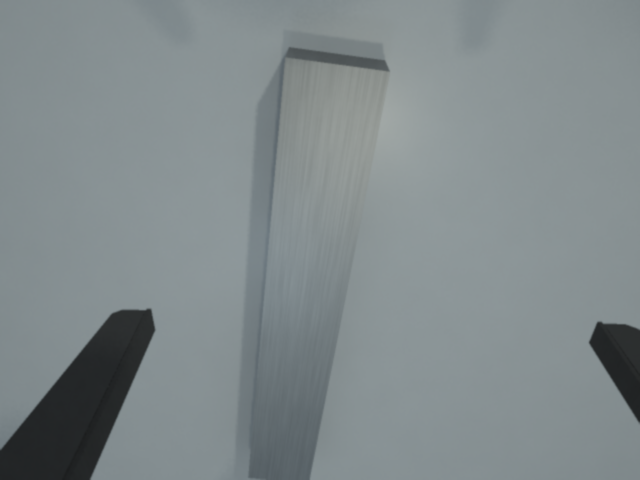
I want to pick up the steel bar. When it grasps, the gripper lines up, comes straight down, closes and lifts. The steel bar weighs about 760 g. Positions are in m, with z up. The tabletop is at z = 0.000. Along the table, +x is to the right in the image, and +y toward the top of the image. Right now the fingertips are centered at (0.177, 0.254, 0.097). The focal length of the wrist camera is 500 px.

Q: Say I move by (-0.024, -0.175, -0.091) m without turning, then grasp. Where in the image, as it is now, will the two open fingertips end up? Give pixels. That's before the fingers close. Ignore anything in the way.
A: (219, 461) and (372, 466)

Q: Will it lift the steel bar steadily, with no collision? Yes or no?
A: No
